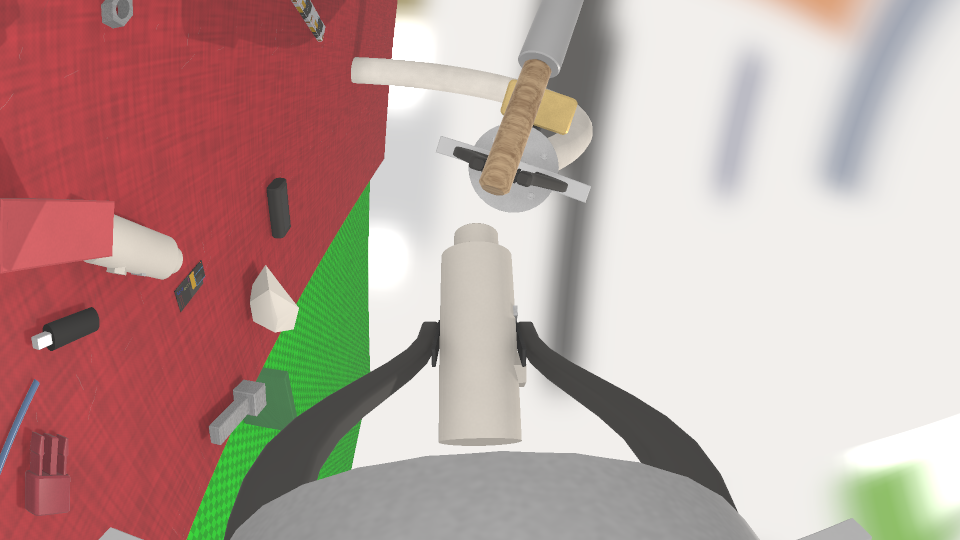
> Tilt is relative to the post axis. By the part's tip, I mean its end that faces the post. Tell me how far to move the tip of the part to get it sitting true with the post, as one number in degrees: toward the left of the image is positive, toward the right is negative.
-17°

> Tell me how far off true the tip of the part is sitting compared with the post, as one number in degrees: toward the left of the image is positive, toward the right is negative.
17°

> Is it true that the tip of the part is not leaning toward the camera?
Yes

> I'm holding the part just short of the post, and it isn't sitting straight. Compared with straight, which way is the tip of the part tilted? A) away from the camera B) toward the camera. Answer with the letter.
A

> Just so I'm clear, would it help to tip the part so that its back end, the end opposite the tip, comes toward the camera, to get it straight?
No

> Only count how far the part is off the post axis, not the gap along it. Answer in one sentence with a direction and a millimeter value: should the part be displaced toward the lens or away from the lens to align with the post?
It should be displaced 3 mm toward the lens.
